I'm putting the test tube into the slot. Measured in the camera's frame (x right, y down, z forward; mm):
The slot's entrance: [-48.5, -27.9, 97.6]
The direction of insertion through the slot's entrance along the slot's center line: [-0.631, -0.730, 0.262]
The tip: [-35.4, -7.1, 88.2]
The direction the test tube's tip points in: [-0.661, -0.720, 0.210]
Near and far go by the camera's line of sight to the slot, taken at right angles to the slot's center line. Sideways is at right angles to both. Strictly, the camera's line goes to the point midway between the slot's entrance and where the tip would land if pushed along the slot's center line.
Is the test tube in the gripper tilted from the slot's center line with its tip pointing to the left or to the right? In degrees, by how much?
2.4 degrees left

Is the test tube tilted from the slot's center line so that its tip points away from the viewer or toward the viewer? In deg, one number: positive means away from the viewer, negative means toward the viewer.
-2.6

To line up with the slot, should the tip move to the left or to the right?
Right

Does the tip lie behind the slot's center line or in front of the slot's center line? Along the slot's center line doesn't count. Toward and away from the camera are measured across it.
In front
